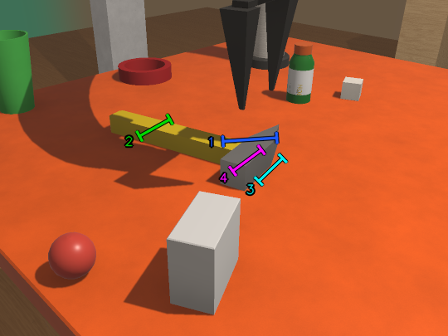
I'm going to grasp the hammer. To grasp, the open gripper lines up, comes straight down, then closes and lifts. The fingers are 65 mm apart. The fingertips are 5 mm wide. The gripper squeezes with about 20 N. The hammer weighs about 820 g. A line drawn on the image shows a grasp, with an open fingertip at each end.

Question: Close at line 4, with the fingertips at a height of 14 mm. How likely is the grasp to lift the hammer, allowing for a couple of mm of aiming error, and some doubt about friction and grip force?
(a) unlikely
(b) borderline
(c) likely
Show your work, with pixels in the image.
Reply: Open fingertips: [232, 171] and [261, 149]
Way in: a finger hits the hammer at [263, 137].
Answer: a
